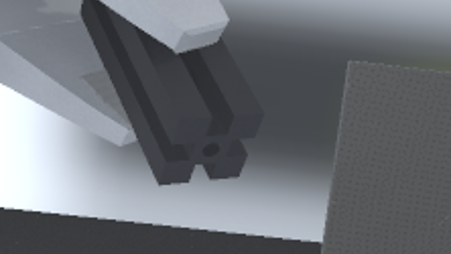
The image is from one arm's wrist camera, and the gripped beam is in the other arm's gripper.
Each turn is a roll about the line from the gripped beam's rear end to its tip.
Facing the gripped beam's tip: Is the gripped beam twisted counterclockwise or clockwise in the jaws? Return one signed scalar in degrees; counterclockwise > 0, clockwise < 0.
13
